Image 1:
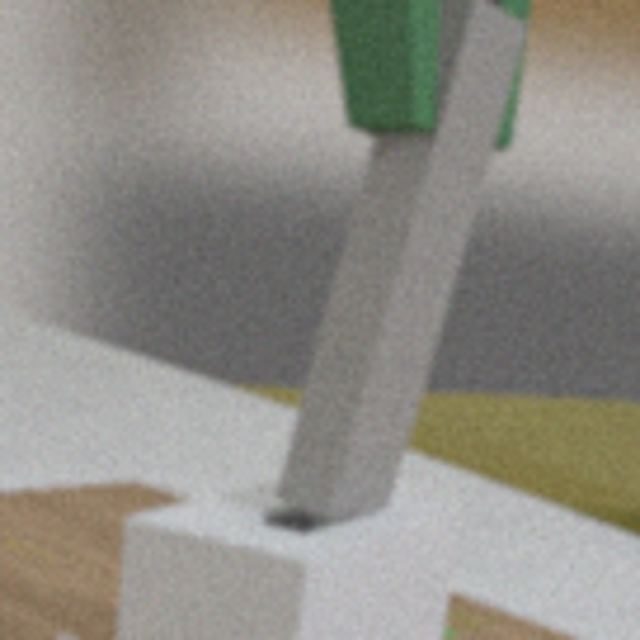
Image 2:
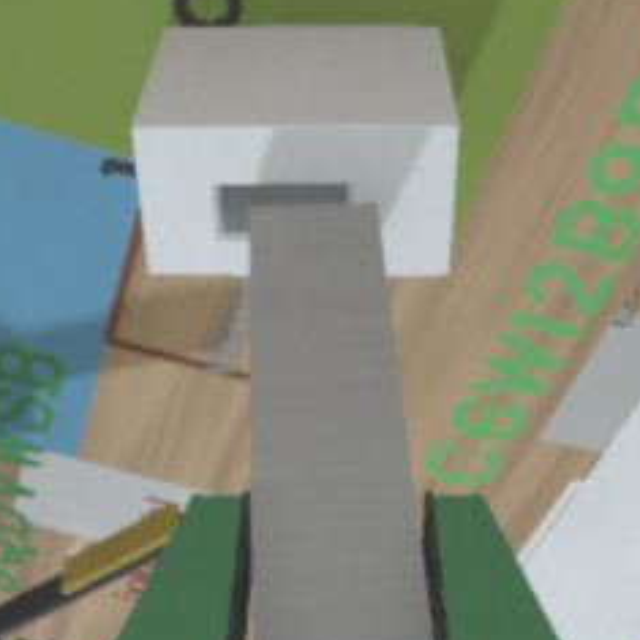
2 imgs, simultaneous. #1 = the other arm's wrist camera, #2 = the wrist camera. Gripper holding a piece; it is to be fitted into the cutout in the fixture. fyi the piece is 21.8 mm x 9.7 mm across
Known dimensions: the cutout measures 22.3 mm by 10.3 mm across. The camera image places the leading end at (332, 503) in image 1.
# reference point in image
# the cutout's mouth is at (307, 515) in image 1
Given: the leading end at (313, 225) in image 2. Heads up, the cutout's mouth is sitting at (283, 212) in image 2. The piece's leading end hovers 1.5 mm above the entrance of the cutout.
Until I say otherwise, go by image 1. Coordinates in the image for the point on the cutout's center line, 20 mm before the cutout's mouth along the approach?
(321, 389)
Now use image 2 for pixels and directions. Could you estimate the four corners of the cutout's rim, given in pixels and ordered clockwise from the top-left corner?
(217, 187), (348, 188), (347, 236), (221, 236)
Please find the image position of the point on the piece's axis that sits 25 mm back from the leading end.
(320, 334)
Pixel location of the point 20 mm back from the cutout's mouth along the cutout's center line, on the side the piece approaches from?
(278, 283)
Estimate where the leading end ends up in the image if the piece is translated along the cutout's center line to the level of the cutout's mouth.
(313, 220)
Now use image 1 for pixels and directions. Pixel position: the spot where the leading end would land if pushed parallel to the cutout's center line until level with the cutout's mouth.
(331, 513)
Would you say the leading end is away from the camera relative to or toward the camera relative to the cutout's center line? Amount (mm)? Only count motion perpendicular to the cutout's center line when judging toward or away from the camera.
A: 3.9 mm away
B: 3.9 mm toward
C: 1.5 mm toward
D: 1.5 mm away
A
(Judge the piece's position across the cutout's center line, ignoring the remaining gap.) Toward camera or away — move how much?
3.9 mm toward the camera.
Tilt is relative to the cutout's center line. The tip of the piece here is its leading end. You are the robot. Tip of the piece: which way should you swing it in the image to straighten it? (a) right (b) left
a
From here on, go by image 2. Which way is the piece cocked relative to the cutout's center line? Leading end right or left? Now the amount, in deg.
4.0° left
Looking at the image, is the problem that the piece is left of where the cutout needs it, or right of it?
It's right of it.
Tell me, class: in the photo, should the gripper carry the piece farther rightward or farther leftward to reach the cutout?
It should carry it farther leftward.
